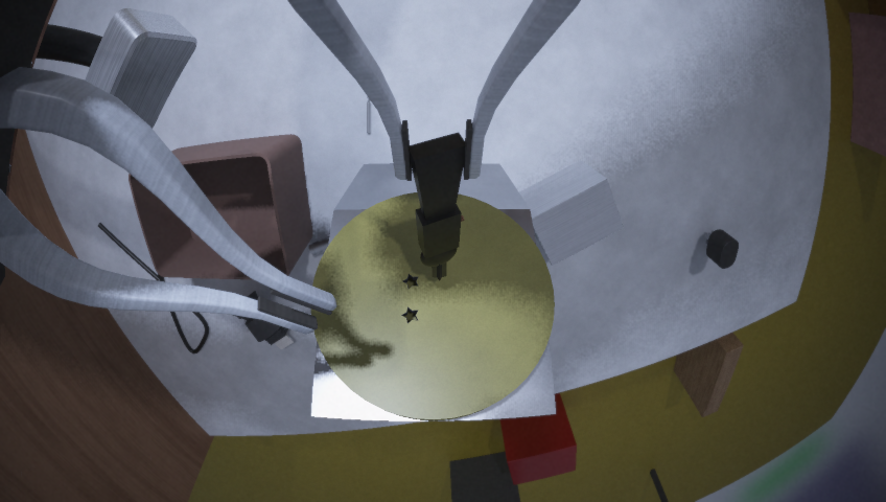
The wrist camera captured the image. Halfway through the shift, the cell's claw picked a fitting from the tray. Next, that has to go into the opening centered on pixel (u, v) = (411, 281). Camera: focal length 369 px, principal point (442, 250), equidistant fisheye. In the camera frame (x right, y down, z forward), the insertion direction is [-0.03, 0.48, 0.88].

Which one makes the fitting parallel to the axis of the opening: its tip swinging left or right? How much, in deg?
1 deg left
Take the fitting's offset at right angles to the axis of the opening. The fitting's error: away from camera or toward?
Toward the camera.
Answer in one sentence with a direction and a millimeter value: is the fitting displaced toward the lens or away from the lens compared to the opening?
It is displaced 3 mm toward the lens.
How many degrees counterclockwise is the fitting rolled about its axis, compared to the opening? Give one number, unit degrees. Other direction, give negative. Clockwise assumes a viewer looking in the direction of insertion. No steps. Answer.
21
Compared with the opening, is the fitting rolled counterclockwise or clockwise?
counterclockwise
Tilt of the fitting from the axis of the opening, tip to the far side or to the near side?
near side
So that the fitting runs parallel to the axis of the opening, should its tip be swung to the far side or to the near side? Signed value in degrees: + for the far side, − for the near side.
2
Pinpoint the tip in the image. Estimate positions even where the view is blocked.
(439, 274)
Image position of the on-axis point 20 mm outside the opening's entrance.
(408, 263)
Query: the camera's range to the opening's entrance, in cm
18.7 cm
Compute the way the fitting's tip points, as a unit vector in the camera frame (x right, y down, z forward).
[0.00, 0.50, 0.86]
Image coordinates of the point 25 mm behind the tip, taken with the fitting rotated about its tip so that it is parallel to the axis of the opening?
(440, 249)
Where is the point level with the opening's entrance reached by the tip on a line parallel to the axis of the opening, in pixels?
(438, 286)
